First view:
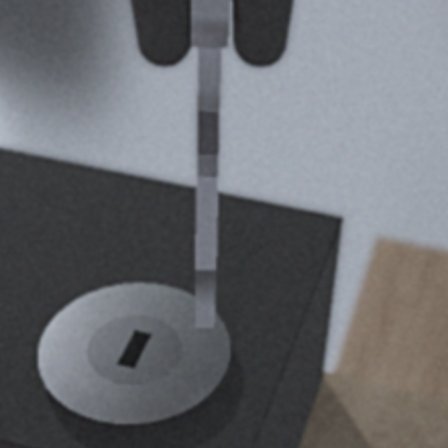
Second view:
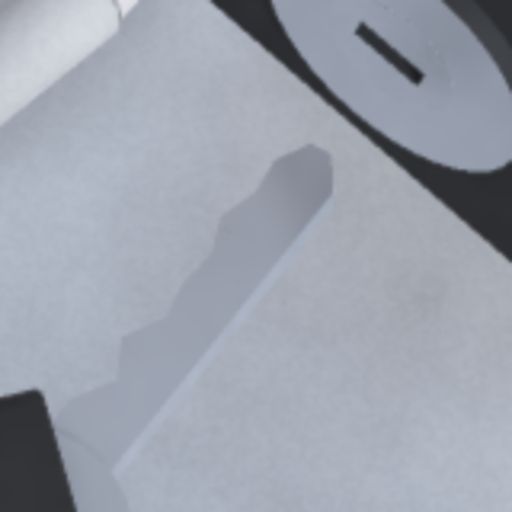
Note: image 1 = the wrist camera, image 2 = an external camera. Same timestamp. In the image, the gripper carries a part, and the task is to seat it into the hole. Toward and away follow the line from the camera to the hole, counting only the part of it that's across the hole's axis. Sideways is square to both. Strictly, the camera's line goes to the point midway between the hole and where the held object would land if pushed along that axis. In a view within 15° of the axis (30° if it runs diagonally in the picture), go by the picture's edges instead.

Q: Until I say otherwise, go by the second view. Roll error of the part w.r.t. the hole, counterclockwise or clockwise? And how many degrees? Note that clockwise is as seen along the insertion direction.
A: 19° counterclockwise

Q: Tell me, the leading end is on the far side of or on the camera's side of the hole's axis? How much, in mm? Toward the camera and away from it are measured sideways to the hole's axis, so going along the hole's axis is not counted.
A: 9.3 mm to the far side

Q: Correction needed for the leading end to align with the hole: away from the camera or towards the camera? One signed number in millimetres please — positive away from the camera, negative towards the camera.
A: -9.3

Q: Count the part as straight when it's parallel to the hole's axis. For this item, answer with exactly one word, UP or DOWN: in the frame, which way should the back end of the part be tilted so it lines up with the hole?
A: UP

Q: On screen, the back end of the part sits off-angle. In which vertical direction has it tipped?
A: Down

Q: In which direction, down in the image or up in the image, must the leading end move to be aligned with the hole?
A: Up

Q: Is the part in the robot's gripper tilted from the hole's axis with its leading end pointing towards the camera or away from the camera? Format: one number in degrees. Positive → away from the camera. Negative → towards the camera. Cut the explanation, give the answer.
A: 0
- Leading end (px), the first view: [204, 322]
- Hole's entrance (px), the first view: [134, 349]
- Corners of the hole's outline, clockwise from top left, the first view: [134, 329], [152, 334], [134, 369], [115, 364]
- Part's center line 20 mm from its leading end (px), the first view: [207, 171]
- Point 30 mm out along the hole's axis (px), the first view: [107, 140]
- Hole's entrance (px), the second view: [389, 53]
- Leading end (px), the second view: [321, 155]
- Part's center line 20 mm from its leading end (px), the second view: [180, 330]
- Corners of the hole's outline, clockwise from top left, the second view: [361, 20], [425, 74], [417, 86], [354, 32]
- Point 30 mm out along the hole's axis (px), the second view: [141, 295]
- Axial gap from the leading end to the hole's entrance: 6.5 mm
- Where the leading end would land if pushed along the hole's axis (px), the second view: [372, 105]
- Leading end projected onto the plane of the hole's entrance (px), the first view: [205, 359]

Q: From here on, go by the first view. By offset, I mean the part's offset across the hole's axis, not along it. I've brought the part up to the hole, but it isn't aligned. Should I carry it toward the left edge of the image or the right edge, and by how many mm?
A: The left edge, 9.1 mm

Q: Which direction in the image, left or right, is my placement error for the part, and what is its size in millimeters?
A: Right, 9.1 mm
